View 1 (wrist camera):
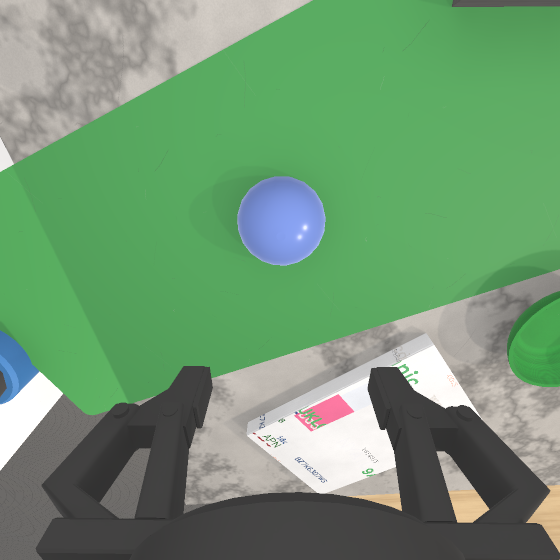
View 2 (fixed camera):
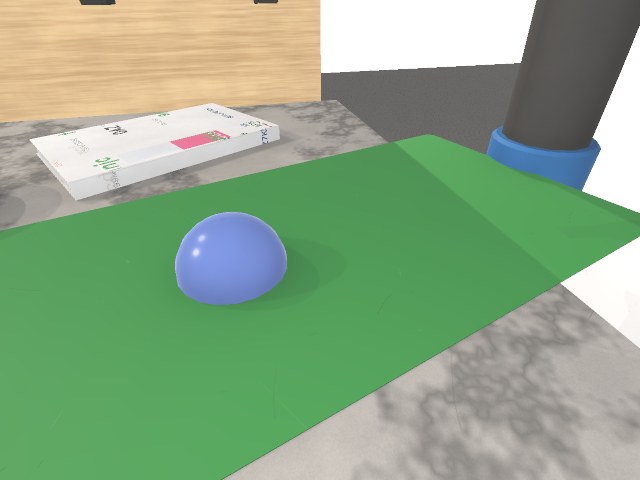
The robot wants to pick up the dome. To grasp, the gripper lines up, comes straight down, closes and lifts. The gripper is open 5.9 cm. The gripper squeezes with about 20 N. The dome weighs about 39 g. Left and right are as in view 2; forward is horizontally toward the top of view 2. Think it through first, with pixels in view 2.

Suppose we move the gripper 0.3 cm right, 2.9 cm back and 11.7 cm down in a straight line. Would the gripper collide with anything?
Path of the gripper's tip: [184, 4] to [220, 261]
Height above the table: 12.7 cm to 1.0 cm
After 11.2 cm, a finger hits the dome at [274, 237].
Answer: Yes.
